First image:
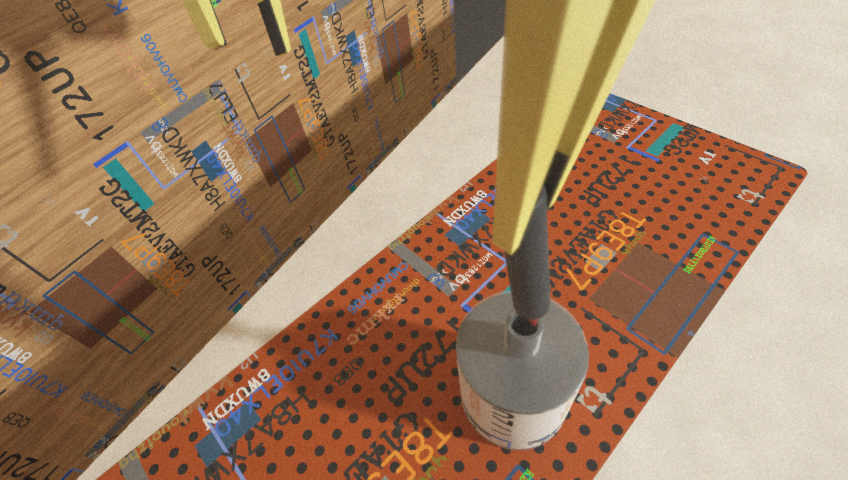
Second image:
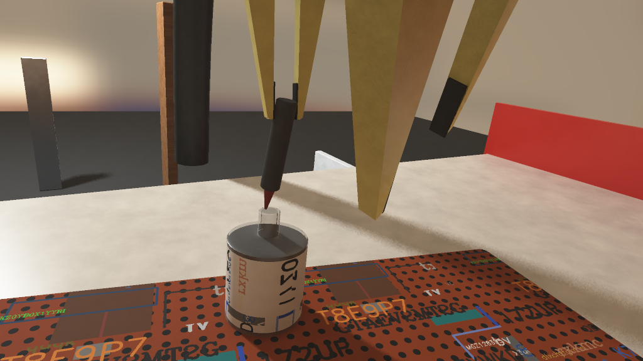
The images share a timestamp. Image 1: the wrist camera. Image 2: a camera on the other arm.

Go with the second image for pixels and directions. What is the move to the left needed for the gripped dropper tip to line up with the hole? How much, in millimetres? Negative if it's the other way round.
-3.2
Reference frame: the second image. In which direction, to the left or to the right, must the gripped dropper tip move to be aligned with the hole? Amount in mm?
Right, 3.2 mm
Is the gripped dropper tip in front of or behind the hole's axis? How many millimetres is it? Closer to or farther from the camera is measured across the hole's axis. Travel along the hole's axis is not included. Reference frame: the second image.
Behind, 2.6 mm
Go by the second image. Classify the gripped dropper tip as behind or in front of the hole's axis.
Behind
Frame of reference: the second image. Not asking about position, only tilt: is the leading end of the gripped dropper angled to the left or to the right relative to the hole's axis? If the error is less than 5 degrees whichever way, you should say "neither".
Left
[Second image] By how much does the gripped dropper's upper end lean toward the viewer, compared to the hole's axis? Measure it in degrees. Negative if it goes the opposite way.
+4
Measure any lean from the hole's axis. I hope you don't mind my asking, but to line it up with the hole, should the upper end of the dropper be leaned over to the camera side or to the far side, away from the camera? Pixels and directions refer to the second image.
Far side
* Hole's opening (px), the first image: (524, 323)
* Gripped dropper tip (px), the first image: (533, 324)
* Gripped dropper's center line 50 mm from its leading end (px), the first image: (527, 264)
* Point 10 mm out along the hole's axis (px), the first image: (526, 313)
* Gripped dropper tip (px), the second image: (265, 208)
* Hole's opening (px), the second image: (269, 210)
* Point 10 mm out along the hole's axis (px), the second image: (270, 199)
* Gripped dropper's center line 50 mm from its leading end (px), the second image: (277, 151)
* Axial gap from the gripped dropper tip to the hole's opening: 0.3 mm
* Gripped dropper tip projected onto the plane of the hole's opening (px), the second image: (265, 209)
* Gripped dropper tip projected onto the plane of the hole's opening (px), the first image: (533, 324)
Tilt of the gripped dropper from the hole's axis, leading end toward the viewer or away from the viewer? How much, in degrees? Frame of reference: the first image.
Away, 3 degrees
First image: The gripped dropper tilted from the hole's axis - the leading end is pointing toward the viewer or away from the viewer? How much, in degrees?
Away, 3 degrees
